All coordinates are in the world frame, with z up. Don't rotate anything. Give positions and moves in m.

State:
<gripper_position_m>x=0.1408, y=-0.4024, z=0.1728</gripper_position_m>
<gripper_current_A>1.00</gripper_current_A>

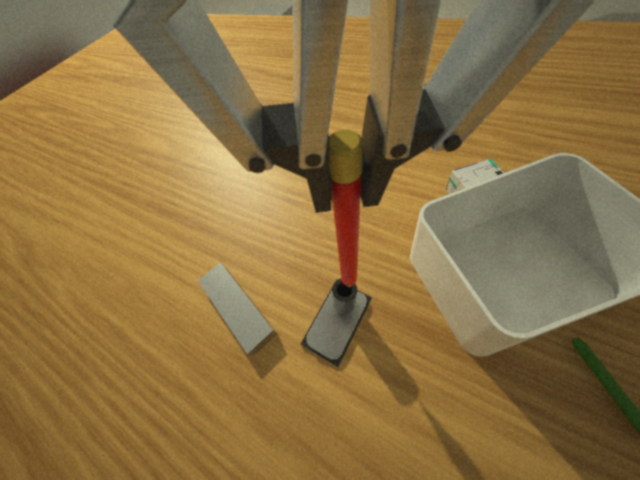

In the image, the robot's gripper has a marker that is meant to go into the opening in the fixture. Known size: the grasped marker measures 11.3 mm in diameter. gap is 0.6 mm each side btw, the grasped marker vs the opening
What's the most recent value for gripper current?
1.00 A
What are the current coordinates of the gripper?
x=0.1408, y=-0.4024, z=0.1728
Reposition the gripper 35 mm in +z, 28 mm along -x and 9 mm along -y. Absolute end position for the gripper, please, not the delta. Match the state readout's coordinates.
x=0.1128, y=-0.4114, z=0.2078
